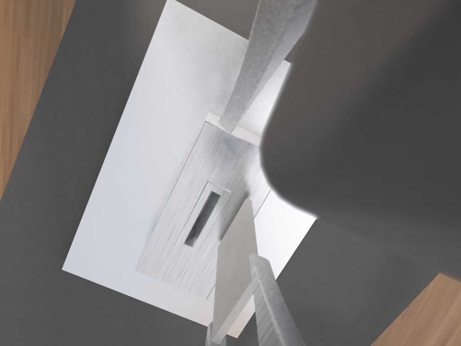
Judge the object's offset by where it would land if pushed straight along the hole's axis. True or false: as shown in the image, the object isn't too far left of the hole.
True
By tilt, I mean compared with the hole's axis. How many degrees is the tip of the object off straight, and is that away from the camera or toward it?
3°, toward the camera
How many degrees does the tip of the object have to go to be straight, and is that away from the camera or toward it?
3°, away from the camera
